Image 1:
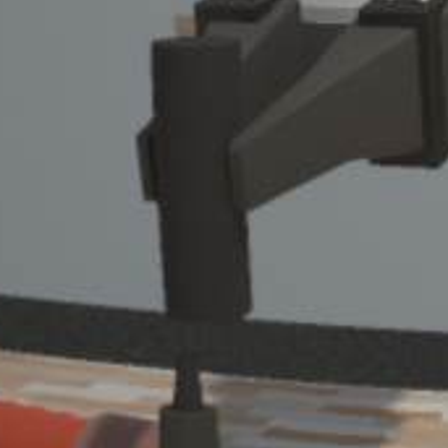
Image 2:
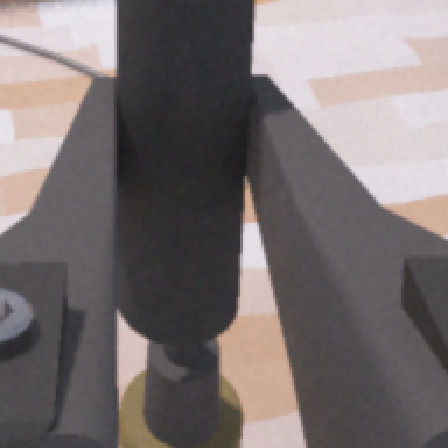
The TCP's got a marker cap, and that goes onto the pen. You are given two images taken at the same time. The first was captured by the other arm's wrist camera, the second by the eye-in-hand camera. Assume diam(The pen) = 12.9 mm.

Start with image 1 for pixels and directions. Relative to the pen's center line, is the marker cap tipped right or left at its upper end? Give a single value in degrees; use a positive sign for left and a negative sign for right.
4

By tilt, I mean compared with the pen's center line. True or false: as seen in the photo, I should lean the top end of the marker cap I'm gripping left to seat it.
False

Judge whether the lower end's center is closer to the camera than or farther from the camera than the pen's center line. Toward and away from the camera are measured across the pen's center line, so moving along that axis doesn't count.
Farther

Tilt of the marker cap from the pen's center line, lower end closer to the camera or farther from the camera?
Farther
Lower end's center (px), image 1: (209, 310)
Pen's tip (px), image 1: (187, 355)
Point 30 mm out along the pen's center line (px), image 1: (187, 202)
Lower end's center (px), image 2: (177, 301)
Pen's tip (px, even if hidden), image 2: (185, 303)
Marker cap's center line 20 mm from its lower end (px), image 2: (180, 187)
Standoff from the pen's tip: 8 mm
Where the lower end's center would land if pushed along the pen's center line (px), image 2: (176, 338)
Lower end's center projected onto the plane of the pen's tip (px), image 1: (209, 351)
